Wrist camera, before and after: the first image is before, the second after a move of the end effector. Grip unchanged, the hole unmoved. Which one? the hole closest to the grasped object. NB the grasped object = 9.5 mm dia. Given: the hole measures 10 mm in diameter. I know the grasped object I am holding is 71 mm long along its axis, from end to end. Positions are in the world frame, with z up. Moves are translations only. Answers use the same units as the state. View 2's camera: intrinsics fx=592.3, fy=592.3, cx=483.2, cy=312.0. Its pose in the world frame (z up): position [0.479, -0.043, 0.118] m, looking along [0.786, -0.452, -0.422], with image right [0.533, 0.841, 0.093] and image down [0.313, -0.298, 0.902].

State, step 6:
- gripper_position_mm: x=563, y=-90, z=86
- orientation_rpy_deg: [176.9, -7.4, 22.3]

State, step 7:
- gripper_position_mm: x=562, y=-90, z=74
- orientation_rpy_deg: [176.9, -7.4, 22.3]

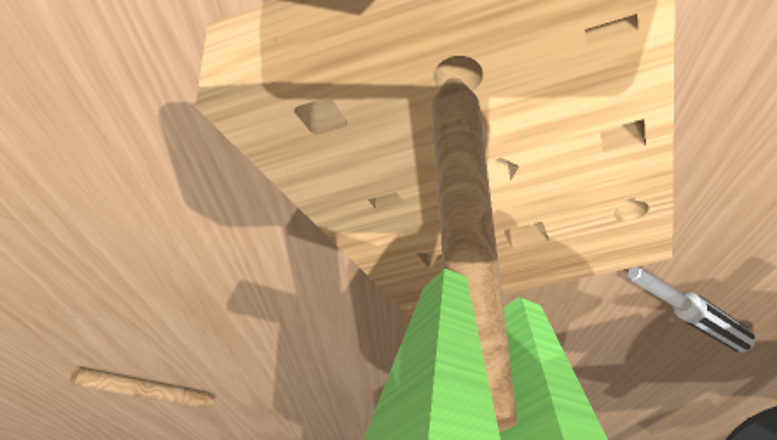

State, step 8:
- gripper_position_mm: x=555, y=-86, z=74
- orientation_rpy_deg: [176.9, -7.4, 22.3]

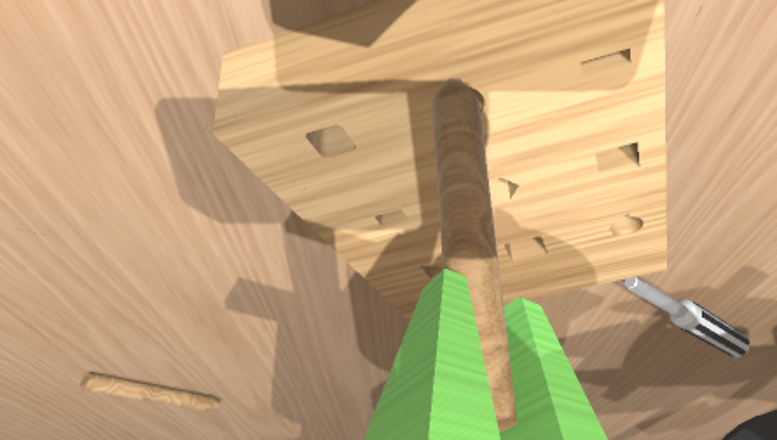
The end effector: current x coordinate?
555
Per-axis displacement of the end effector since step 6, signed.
x=-8, y=4, z=-12
